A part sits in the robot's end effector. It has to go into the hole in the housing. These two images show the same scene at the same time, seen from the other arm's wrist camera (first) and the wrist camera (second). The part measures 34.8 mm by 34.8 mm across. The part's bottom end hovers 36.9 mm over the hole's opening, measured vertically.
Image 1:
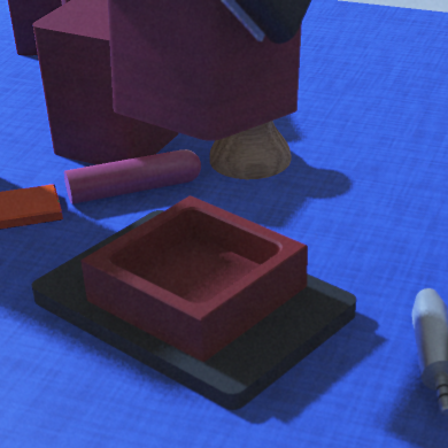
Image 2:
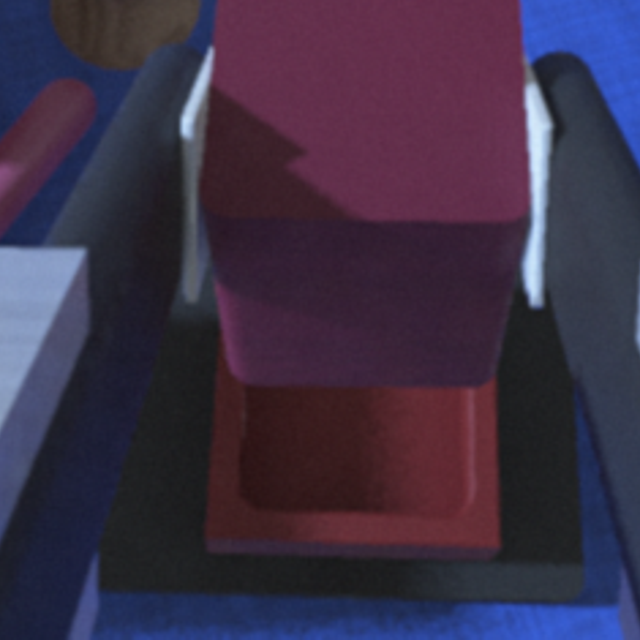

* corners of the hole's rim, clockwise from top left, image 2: [251, 279], [467, 287], [471, 515], [236, 508]
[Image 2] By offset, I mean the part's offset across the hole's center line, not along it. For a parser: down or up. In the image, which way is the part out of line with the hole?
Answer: up
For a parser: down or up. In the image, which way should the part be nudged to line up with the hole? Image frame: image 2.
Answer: down
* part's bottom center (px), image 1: [206, 109]
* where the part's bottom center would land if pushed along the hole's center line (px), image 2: [350, 338]
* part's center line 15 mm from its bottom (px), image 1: [205, 47]
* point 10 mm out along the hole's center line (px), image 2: [361, 376]
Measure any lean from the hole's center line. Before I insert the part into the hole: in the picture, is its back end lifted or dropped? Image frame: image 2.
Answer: Lifted
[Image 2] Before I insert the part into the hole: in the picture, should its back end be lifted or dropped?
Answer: Dropped
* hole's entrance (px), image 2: [357, 392]
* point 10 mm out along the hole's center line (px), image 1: [193, 219]
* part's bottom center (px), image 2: [364, 262]
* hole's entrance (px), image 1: [195, 251]
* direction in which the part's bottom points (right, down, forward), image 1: [-0.02, 0.81, 0.58]
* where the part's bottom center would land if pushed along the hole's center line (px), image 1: [212, 237]
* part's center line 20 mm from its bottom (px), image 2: [365, 190]
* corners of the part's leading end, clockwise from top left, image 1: [107, 110], [201, 81], [302, 109], [211, 142]
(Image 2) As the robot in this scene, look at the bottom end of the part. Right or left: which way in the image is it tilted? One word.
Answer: right
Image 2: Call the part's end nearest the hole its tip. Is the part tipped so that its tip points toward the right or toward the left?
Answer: Its tip points toward the right.
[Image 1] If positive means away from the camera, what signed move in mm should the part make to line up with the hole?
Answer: -7.1 mm
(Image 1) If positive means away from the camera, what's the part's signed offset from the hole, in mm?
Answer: +7.1 mm
